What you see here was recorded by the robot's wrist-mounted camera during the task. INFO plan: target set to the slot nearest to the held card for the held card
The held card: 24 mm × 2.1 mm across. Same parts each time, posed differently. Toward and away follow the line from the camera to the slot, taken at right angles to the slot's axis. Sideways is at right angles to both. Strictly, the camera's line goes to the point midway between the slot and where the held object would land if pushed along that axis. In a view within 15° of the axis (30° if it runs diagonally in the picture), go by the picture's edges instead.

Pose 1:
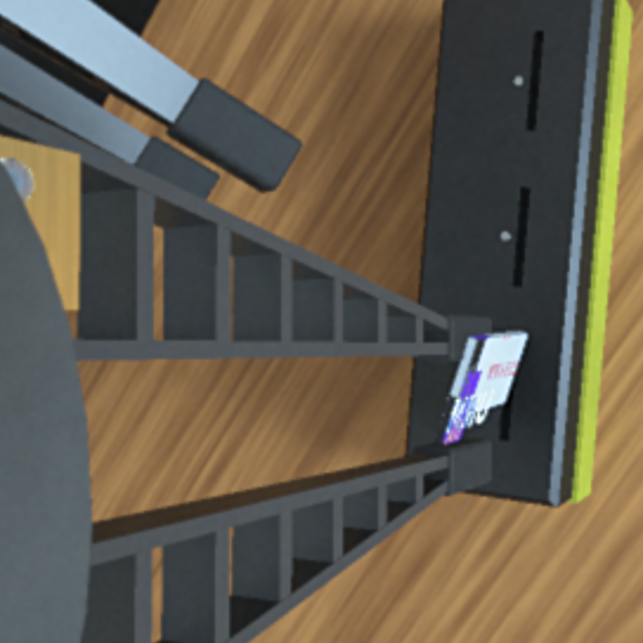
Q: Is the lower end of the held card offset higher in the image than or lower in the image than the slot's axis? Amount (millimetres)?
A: higher, 3.2 mm

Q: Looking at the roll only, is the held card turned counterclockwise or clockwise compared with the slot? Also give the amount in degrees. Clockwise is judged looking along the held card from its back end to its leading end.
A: clockwise, 15°

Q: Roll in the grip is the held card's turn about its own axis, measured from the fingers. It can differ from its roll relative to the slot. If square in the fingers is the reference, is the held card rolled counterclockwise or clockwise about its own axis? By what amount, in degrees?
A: clockwise, 21°

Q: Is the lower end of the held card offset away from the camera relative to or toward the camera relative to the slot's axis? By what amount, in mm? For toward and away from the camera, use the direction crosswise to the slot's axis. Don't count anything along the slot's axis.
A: toward, 0.8 mm

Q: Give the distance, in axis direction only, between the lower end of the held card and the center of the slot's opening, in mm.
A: 0.6 mm

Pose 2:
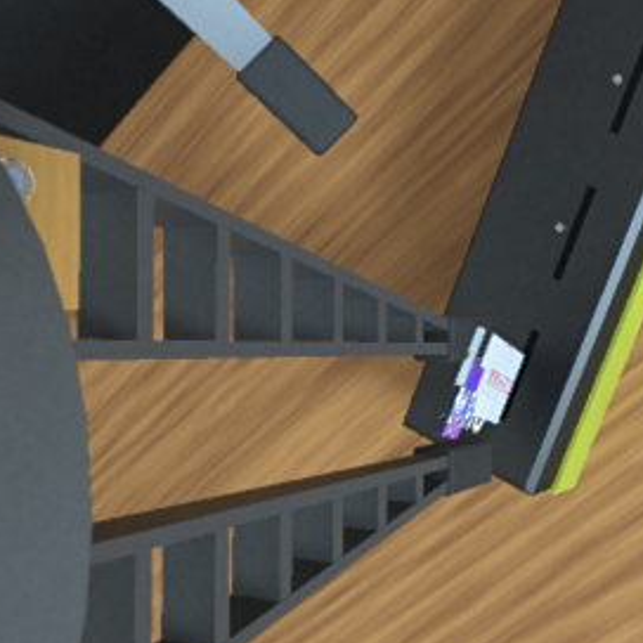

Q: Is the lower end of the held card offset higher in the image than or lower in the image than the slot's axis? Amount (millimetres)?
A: lower, 5.6 mm

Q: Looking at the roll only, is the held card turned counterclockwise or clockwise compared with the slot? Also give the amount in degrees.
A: counterclockwise, 5°

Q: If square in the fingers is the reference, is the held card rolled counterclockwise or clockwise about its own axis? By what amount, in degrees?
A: clockwise, 20°

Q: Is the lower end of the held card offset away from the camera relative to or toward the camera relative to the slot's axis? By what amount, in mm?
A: away, 2.1 mm

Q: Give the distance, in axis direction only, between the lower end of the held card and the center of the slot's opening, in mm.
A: 6.2 mm

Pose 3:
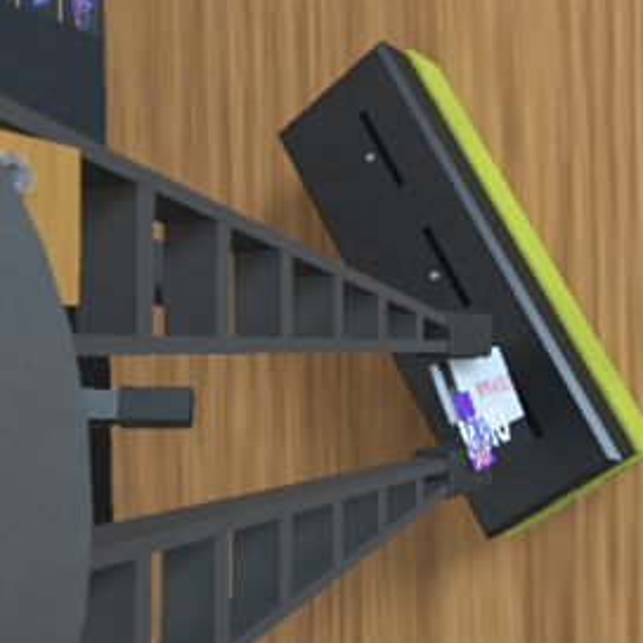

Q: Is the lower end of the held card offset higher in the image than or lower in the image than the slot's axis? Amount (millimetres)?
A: higher, 0.2 mm

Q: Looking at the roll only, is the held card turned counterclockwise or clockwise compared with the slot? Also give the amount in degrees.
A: clockwise, 12°

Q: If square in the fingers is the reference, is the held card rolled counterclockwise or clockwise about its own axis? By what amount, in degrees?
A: counterclockwise, 20°

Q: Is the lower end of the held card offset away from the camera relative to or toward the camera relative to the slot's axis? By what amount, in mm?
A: away, 0.1 mm

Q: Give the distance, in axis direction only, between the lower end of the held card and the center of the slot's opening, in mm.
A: 2.6 mm

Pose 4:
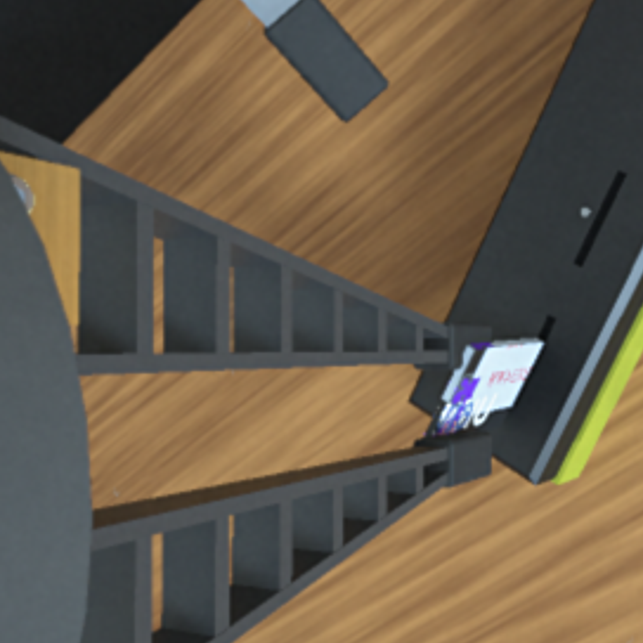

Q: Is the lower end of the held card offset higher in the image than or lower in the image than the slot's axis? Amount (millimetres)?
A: lower, 5.2 mm

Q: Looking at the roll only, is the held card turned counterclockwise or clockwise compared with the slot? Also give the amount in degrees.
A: clockwise, 2°

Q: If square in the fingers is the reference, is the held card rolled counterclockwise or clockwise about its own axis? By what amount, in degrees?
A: clockwise, 31°

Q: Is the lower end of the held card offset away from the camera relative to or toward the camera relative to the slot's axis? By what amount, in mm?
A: away, 3.0 mm

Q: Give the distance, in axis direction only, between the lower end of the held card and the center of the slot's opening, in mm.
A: 1.5 mm

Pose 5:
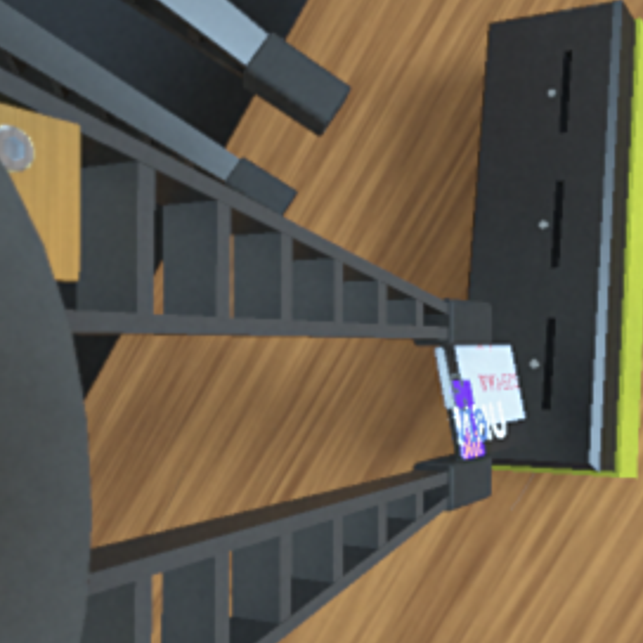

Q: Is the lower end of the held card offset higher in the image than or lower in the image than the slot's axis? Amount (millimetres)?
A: lower, 9.9 mm

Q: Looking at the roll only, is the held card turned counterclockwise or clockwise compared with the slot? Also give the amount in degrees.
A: counterclockwise, 12°

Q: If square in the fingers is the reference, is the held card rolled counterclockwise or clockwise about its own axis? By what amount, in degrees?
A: counterclockwise, 12°

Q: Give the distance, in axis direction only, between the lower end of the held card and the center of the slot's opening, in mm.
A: 15.0 mm

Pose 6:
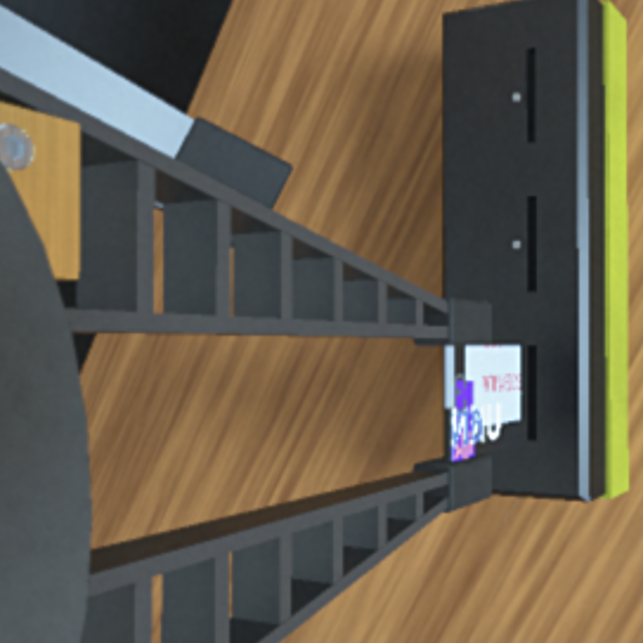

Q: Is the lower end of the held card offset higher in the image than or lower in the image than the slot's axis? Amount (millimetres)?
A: 0.0 mm

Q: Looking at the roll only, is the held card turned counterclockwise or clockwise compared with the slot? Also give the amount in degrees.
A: 0°

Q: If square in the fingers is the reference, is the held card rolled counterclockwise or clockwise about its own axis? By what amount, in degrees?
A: 0°

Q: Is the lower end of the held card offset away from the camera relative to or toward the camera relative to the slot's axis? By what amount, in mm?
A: 0.0 mm

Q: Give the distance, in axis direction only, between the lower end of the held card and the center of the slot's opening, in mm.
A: 9.2 mm

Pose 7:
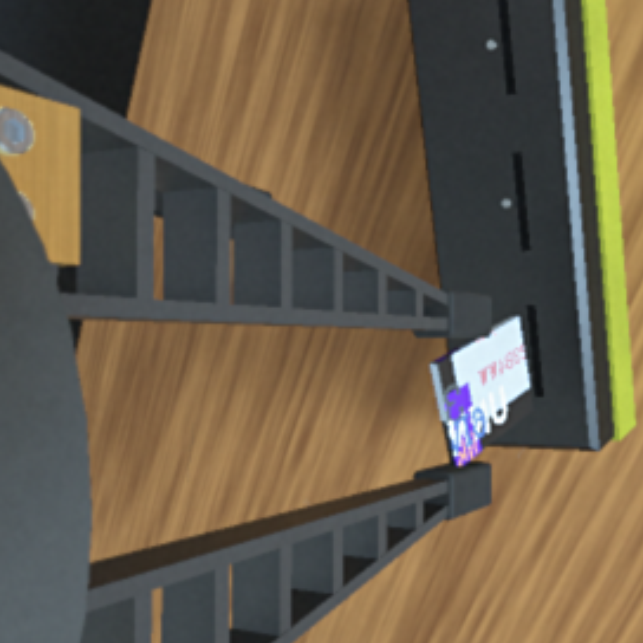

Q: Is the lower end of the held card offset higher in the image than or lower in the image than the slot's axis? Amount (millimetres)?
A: lower, 1.2 mm

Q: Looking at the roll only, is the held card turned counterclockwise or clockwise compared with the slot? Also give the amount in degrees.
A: 0°

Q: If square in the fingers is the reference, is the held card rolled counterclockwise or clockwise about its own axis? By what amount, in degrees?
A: clockwise, 2°

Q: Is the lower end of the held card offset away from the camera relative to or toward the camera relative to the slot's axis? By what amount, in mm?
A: toward, 2.3 mm

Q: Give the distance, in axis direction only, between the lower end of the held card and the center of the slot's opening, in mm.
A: 13.2 mm

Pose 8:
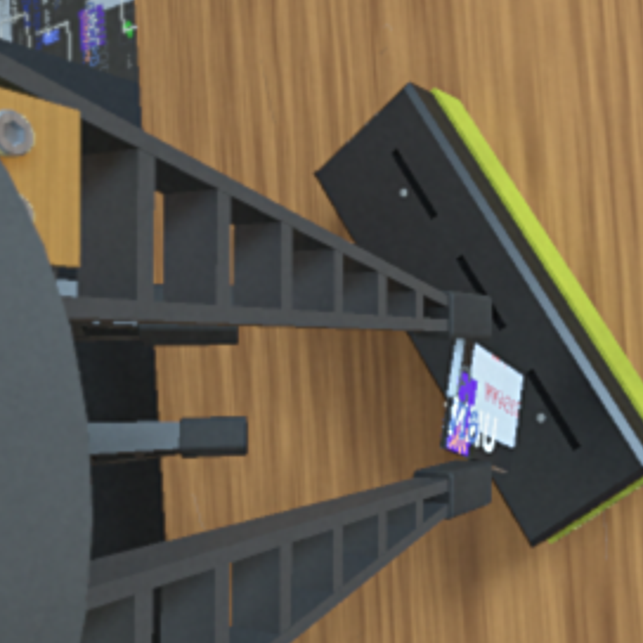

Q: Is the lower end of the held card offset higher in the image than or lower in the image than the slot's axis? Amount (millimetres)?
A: lower, 1.6 mm

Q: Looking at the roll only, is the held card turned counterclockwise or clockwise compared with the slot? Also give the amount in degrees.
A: clockwise, 34°

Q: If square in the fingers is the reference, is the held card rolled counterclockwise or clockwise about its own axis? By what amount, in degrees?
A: 0°

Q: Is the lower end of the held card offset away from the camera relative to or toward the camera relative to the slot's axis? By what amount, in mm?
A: away, 2.8 mm

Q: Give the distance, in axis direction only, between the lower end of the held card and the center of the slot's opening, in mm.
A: 18.7 mm
